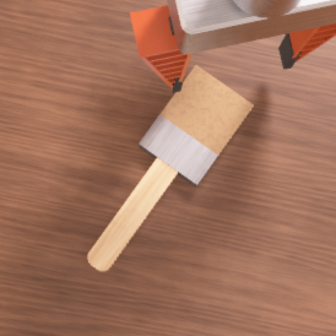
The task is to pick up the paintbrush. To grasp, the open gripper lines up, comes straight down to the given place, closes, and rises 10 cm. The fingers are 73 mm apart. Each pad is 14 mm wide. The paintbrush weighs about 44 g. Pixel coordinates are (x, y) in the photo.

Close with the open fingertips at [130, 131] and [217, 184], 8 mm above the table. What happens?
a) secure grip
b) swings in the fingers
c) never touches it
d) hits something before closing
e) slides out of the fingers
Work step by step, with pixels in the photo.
Way in: clear.
The fingers overlap it by 5 mm from their tips.
Width at the pads: 51 mm
Once gripped, the pads press on it head-on.
Weight: about 44 g
Center of mass: [172, 158], 1 mm horizontally from the middle of where it's gripped
The pads can hold that.
Answer: a
